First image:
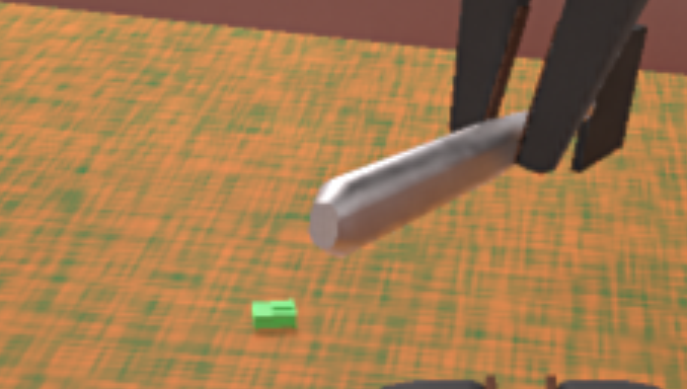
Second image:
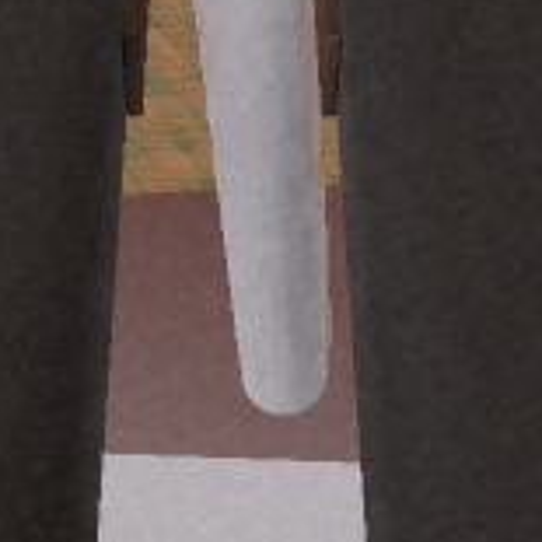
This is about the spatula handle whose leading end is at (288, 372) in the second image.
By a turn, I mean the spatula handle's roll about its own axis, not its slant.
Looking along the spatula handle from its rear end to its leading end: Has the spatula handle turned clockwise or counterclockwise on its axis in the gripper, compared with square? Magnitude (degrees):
clockwise, 8°

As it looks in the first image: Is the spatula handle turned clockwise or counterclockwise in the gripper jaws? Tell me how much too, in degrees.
counterclockwise, 8°

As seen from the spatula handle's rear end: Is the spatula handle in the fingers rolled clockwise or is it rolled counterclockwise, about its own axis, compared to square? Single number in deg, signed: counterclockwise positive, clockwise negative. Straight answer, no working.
-8
